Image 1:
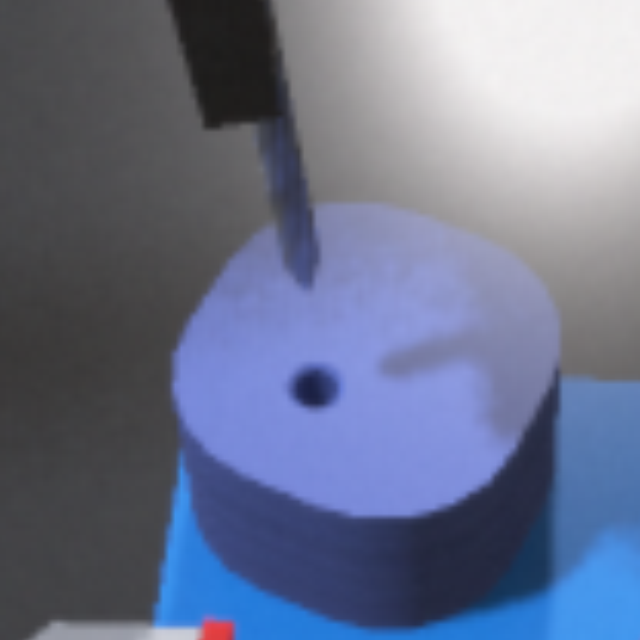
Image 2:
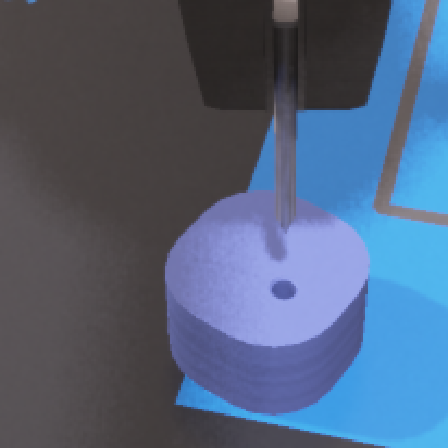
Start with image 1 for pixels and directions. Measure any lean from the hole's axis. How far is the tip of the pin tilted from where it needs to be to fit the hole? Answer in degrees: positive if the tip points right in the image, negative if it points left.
+4°
